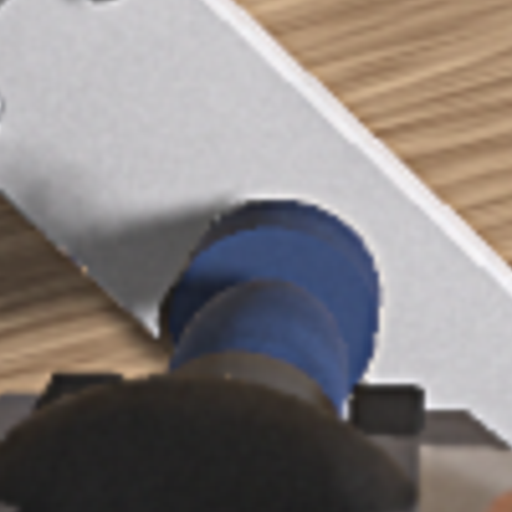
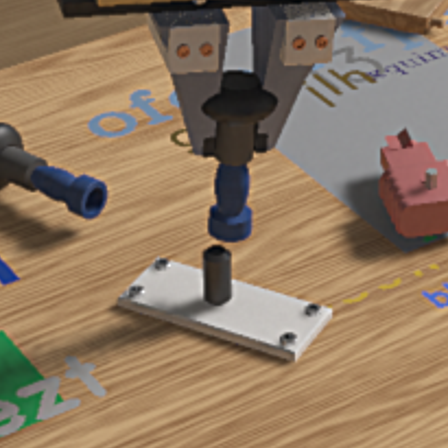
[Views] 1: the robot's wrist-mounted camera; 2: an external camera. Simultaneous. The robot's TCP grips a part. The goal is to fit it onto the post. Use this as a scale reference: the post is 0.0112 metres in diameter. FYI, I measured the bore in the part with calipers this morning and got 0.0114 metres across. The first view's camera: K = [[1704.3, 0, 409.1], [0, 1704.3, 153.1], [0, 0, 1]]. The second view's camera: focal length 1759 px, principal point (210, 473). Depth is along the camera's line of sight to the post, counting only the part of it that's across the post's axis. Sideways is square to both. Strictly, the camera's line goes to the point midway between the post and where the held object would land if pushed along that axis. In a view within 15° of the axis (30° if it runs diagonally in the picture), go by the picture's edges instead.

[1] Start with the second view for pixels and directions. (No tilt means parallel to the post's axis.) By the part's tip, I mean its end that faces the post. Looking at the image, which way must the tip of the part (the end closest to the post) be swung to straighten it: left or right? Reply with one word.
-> right
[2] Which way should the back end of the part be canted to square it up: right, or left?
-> It should be canted left.
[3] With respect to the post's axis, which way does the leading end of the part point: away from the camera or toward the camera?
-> Toward
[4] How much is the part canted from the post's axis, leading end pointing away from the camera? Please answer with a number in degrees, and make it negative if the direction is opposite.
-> -3
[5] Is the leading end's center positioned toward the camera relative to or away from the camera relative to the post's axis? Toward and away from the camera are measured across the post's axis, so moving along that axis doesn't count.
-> Away
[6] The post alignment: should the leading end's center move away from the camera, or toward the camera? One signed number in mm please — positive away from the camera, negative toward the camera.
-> -7.2
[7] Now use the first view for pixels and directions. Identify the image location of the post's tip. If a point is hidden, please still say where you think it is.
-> (213, 336)
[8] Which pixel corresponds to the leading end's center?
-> (282, 292)
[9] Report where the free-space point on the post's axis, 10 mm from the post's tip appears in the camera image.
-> (188, 383)
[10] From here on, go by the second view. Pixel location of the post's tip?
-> (216, 250)
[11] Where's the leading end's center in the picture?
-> (229, 231)
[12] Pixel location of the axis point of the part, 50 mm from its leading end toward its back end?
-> (235, 111)
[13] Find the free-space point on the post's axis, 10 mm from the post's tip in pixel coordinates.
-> (215, 227)
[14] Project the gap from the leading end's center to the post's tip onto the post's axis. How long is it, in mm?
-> 3.3 mm
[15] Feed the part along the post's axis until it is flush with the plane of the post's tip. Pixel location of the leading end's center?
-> (229, 238)
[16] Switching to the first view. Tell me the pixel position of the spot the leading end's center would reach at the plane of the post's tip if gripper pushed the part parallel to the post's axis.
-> (289, 278)
